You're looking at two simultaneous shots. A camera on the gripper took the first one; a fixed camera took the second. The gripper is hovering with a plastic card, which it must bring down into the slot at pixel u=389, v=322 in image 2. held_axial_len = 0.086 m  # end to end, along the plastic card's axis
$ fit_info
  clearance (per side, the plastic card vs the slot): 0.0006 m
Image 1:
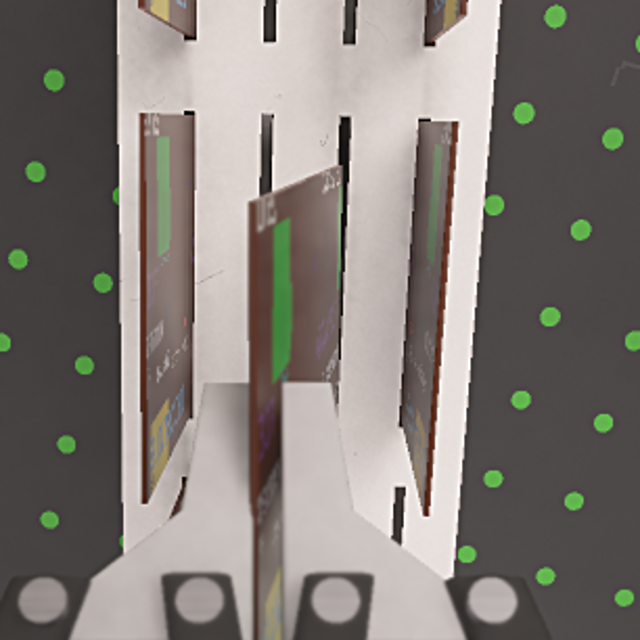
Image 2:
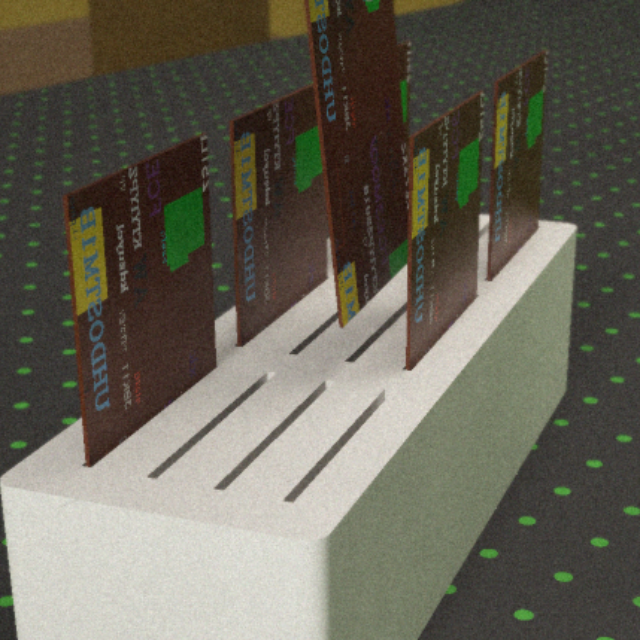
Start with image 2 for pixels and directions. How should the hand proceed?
Swing the plastic card's back end 5.7 degrees right, pivoting on its tip. Shift the plastic card 0.24 cm right and 0.69 cm to the far side. Then slide it straight in.
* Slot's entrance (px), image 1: (338, 276)
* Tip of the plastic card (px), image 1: (336, 326)
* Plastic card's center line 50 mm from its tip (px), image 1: (299, 393)
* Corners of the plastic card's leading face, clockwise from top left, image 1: (336, 173), (342, 173), (336, 468), (331, 467)
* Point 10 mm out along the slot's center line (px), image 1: (338, 284)
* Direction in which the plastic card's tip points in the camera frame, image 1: [0.16, -0.30, 0.94]
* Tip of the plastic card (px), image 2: (380, 289)
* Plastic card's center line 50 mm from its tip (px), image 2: (359, 71)
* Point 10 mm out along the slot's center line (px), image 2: (390, 282)
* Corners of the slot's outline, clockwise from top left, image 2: (345, 361), (420, 287), (428, 288), (353, 362)
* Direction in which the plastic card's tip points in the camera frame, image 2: [0.09, 0.92, 0.37]
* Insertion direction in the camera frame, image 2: [-0.01, 0.92, 0.40]
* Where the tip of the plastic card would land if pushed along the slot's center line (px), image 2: (379, 332)
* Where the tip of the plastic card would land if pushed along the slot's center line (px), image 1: (336, 316)
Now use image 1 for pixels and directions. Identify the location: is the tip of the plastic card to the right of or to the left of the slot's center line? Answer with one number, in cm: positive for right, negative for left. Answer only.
-0.02
